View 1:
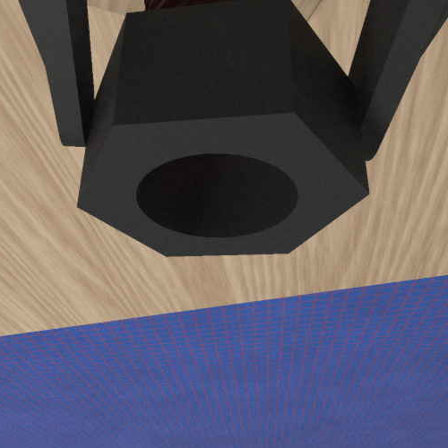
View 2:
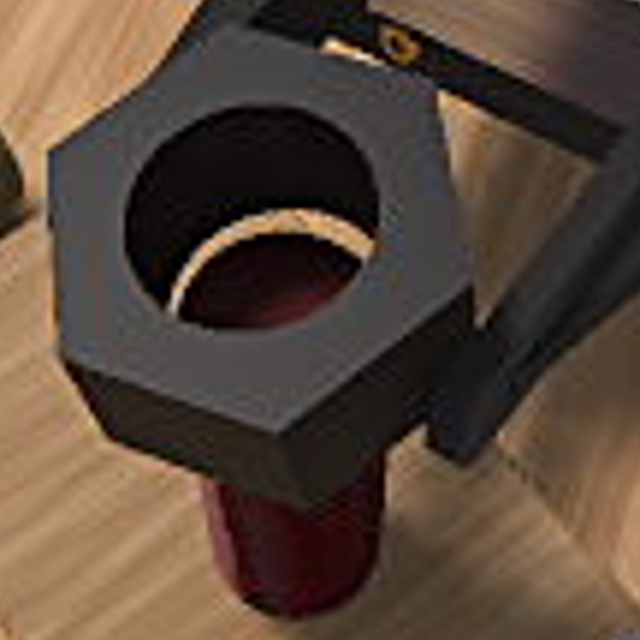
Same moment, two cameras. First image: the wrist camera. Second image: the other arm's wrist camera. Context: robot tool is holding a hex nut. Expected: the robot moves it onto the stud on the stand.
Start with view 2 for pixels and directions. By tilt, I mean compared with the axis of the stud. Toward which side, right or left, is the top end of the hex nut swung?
left
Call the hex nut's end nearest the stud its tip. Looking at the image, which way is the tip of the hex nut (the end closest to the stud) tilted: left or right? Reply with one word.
right
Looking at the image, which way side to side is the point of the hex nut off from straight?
Right
